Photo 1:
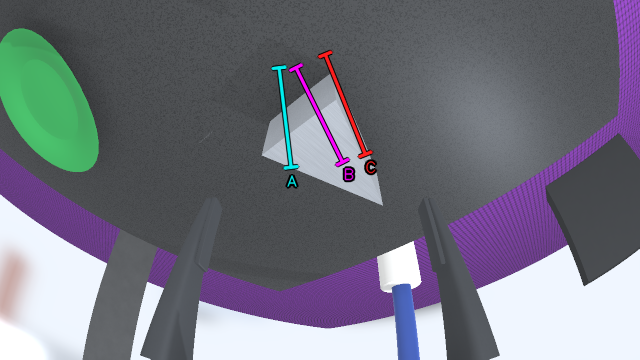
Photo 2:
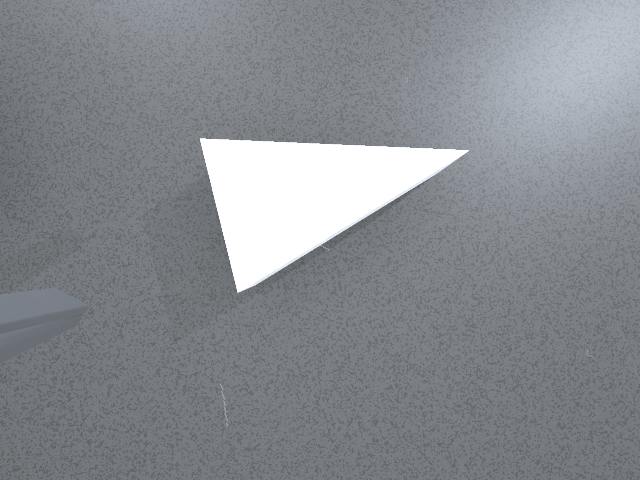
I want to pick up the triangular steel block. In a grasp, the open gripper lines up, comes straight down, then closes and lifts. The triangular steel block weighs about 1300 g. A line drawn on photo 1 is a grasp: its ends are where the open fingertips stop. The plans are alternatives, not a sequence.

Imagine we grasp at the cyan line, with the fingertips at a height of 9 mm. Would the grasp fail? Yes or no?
Yes

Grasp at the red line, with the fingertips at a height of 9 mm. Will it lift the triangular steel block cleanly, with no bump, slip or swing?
No

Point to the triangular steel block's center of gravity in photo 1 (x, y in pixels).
(330, 141)
